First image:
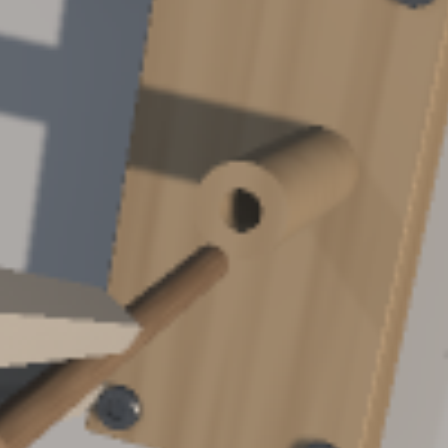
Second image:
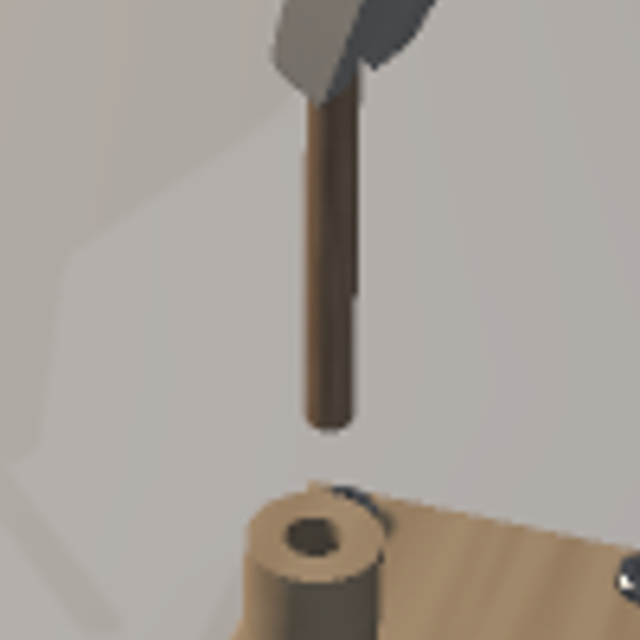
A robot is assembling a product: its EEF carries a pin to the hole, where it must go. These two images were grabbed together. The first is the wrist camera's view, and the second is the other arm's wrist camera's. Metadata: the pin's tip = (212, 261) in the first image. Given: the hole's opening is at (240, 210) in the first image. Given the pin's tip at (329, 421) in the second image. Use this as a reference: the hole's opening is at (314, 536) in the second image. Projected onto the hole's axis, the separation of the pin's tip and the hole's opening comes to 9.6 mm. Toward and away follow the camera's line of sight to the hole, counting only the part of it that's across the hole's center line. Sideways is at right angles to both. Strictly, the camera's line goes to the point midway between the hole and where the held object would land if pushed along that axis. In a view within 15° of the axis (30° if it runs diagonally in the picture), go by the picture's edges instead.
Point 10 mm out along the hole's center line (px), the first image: (214, 225)
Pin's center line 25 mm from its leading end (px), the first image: (141, 320)
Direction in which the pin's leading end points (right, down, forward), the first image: [0.24, -0.25, 0.94]
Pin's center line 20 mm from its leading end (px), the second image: (331, 229)
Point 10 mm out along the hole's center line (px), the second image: (317, 449)
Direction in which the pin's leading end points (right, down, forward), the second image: [0.04, 0.75, 0.66]
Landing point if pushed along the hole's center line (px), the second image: (326, 504)
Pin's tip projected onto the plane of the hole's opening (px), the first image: (236, 246)
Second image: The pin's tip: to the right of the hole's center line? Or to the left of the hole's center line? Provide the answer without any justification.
Right
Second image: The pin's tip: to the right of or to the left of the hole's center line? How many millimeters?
1 mm right
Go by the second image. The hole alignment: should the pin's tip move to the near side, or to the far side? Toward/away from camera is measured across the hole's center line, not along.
Near side
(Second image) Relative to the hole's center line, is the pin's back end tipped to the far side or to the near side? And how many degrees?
3° to the far side
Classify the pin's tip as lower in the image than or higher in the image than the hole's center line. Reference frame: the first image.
Lower
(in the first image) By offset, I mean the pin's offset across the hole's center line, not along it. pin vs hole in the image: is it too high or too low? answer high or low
low
